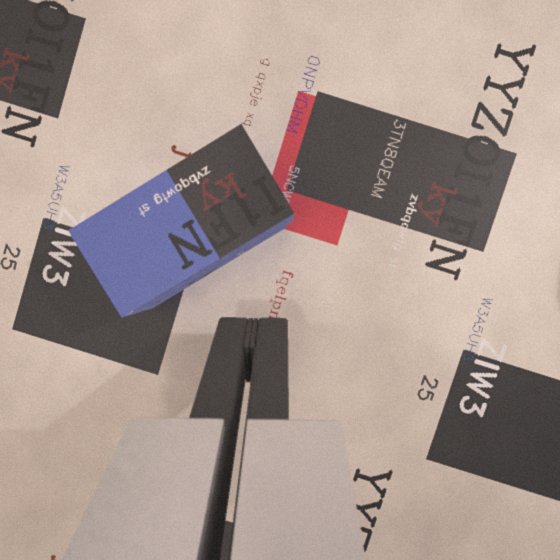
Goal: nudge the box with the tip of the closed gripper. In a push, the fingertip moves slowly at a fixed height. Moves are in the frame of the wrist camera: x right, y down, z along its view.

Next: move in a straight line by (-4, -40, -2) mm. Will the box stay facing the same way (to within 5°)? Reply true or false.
false
